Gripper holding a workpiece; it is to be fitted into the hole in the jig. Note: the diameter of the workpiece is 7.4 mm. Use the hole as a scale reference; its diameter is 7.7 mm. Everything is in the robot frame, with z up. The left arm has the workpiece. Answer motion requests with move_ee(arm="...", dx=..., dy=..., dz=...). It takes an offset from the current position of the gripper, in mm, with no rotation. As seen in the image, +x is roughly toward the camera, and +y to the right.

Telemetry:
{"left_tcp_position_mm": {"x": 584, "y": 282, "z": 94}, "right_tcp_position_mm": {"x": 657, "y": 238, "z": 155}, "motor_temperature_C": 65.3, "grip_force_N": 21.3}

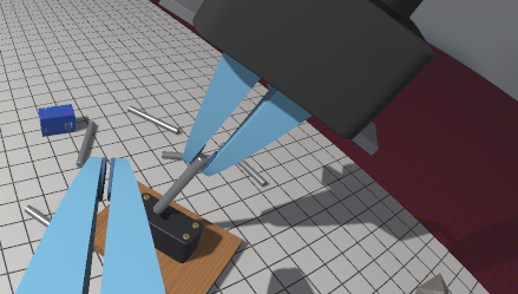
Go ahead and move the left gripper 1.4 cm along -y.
move_ee(arm="left", dx=0, dy=-14, dz=0)

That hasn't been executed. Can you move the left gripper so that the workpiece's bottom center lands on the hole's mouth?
move_ee(arm="left", dx=3, dy=7, dz=-3)
